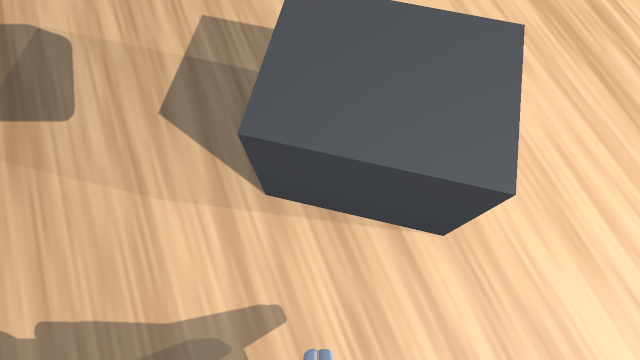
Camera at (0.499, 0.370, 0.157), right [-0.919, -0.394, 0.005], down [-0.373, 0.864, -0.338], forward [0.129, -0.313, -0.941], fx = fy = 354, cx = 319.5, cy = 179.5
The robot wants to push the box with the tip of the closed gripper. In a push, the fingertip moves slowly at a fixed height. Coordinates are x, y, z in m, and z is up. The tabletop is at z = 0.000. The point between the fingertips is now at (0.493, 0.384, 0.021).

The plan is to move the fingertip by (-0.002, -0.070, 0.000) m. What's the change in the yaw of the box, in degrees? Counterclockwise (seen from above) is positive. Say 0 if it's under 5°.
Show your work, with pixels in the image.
The push goes from (318, 354) to (391, 182).
In the image, it goes mostly up.
The center of mass is at (375, 122). Projected to the push's height, it's at (372, 134).
The push's line passes right of the center of mass.
Pushing up, right of the center of mass, turns it counterclockwise.
Answer: 11
